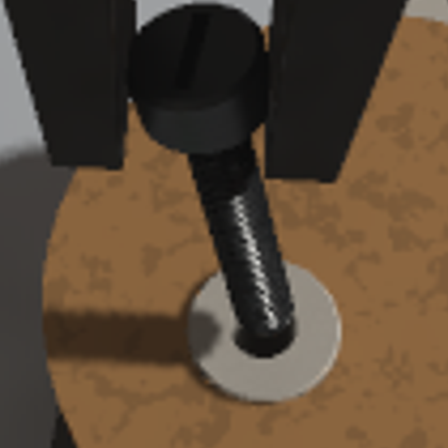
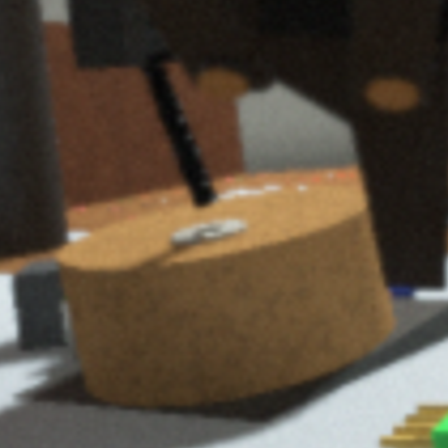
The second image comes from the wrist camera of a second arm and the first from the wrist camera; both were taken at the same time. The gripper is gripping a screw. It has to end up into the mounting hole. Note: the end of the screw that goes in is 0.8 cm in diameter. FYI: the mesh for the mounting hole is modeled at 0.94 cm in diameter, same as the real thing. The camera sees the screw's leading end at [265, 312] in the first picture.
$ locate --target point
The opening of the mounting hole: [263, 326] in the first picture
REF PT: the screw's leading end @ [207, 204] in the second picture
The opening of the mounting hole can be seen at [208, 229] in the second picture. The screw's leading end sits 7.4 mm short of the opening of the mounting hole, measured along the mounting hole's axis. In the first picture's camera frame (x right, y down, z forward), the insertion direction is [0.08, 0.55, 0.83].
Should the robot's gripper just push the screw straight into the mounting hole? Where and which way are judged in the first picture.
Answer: Not yet. Swing the screw's back end 7 degrees right and 7 degrees towards the camera, pivoting on its tip. Move the screw 1 mm away from the camera. Then guide it straight in.
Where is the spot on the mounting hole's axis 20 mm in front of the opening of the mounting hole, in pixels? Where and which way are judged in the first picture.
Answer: [260, 262]
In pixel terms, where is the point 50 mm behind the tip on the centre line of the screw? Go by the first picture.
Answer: [197, 69]
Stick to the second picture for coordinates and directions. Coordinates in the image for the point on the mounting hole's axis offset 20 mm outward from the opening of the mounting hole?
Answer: [194, 161]
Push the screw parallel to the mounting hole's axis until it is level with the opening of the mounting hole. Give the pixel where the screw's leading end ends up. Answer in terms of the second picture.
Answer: [212, 229]
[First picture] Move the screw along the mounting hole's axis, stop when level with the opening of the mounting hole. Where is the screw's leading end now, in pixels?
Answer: [265, 334]
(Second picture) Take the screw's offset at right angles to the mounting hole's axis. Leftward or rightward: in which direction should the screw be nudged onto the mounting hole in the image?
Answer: Leftward
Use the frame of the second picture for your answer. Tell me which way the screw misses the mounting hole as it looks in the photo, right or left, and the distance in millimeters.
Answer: Right, 1 millimeter
